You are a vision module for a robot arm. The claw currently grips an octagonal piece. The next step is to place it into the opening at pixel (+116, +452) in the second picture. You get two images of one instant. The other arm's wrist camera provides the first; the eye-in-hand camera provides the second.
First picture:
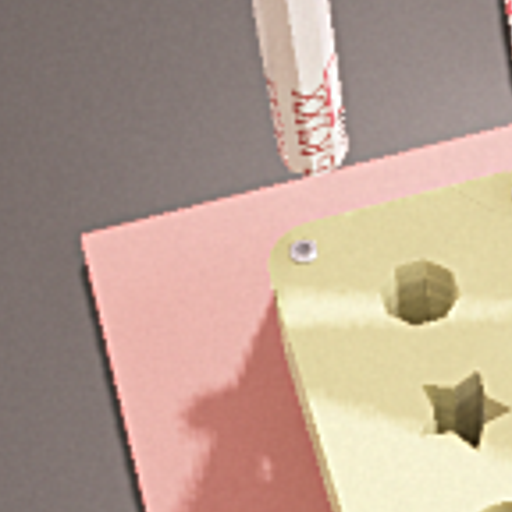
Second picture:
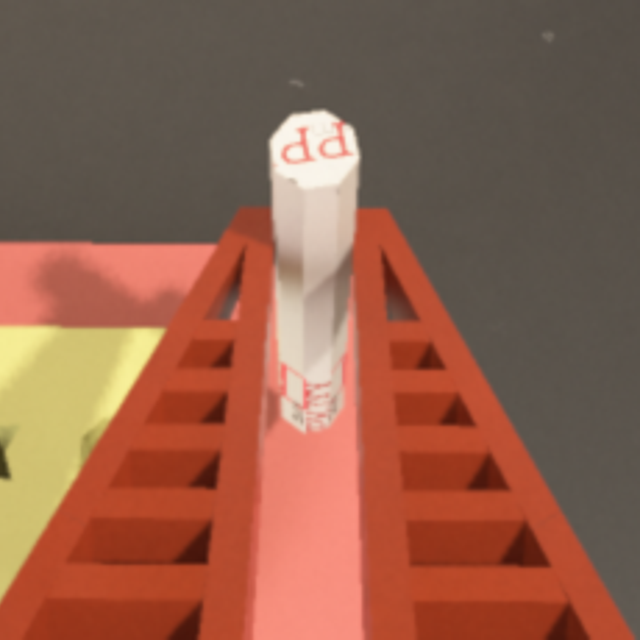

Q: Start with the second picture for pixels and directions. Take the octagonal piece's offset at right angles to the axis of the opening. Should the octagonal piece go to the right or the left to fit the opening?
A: It should go to the left.
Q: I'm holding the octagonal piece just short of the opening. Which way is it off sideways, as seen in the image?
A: Right.
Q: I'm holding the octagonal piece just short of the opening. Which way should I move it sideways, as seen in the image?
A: Left.
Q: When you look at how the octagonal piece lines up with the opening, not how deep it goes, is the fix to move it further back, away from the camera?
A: No
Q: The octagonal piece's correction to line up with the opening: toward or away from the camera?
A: Toward
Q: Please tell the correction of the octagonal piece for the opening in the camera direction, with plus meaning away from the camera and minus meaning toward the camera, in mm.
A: -1.6 mm
